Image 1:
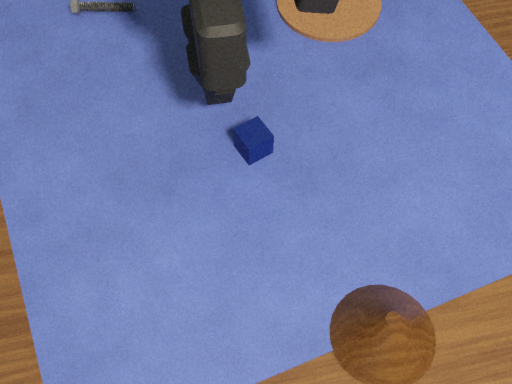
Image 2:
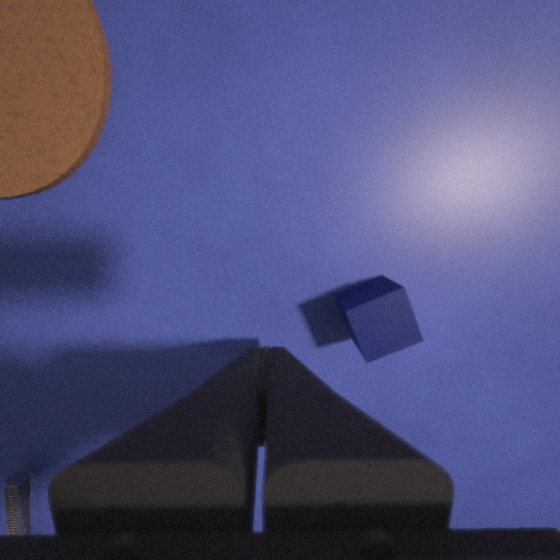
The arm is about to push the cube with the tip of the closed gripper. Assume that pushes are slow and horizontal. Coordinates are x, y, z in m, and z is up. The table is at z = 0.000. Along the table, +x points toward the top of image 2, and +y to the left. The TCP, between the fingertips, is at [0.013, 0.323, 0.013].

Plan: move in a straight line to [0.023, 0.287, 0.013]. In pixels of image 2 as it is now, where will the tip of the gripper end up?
[366, 341]

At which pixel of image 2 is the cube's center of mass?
[374, 316]

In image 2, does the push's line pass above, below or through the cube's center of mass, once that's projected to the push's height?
Below it

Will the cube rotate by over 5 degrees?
Yes

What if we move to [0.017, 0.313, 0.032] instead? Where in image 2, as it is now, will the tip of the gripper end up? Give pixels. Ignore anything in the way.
[296, 388]

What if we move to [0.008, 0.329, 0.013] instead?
[249, 380]

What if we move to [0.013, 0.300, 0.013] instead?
[329, 367]

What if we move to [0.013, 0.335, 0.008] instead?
[235, 360]
